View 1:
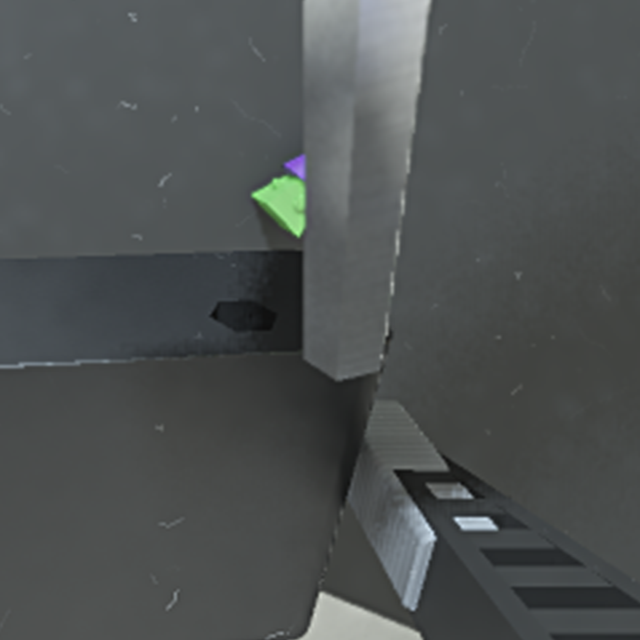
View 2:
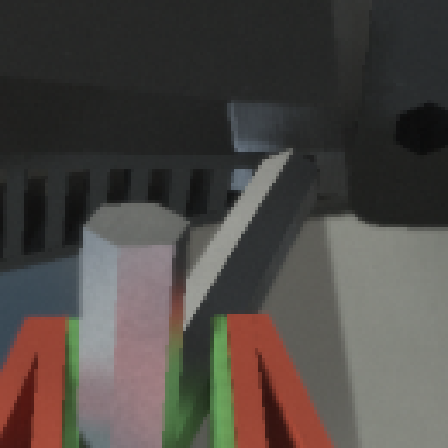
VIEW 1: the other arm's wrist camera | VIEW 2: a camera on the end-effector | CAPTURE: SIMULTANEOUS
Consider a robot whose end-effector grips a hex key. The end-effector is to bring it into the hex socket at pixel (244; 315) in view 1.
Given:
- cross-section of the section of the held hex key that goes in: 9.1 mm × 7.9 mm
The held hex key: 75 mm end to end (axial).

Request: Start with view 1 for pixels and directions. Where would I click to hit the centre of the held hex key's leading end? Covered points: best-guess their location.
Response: [344, 351]
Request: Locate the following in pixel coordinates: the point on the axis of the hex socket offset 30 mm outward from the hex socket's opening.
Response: [278, 88]
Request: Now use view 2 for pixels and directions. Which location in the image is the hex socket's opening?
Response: [425, 129]
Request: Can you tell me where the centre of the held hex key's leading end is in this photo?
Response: [291, 177]
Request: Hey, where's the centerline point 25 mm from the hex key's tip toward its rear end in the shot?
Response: [247, 254]
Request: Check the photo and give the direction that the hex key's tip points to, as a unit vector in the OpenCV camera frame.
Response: [0.29, -0.40, 0.87]
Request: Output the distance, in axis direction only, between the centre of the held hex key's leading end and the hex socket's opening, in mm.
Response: 6
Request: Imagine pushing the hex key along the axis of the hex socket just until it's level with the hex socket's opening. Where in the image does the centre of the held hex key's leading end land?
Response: [290, 152]
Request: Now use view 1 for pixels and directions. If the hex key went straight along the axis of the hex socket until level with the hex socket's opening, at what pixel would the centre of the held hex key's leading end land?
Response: [334, 393]
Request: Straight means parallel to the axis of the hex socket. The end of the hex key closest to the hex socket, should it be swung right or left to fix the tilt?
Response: It should be swung left.
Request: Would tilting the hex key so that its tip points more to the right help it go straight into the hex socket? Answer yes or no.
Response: no
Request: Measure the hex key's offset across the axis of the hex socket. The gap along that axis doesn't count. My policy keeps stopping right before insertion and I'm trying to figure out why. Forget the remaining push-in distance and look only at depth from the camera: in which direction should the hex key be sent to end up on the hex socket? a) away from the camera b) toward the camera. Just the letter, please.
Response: a
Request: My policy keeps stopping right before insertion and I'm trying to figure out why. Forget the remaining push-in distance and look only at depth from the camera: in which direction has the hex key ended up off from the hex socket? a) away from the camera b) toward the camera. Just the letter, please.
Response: b
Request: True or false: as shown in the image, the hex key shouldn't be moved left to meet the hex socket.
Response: False
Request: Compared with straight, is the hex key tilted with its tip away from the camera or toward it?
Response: It's tilted with its tip away from the camera.
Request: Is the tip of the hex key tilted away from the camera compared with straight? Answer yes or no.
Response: yes
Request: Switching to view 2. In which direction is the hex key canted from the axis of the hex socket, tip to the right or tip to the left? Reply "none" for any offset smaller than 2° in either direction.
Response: right
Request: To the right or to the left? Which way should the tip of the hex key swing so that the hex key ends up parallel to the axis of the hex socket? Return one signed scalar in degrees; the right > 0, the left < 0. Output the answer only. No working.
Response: -12
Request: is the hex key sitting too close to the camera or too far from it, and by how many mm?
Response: too far from the camera, 2 mm
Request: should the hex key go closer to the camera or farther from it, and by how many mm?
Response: closer to the camera, 2 mm
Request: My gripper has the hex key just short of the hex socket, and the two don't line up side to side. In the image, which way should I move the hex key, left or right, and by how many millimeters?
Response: Right, 19 mm
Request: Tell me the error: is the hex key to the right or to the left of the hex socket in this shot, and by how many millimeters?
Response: To the left, 19 millimeters
